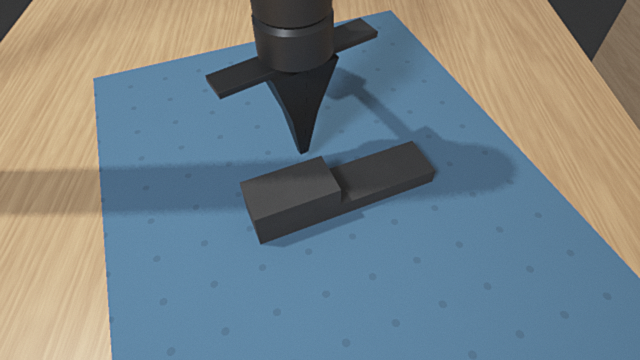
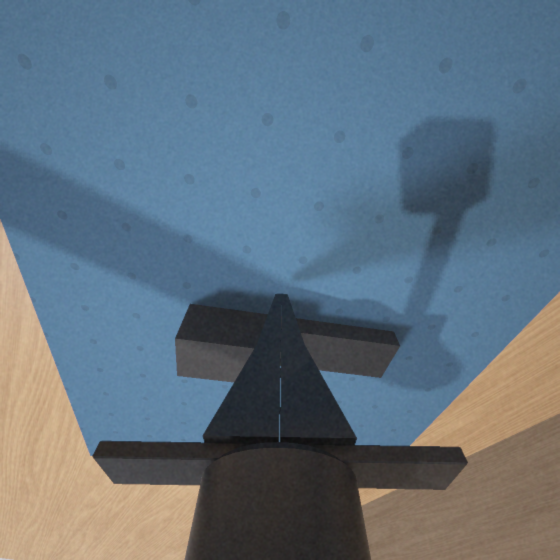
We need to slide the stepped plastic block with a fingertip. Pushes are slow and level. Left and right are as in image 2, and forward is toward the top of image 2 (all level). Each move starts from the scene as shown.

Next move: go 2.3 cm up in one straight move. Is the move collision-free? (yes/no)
yes

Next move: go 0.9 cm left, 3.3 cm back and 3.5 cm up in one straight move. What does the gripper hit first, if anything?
Nothing

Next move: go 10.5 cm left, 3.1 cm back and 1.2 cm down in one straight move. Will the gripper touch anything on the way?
Yes
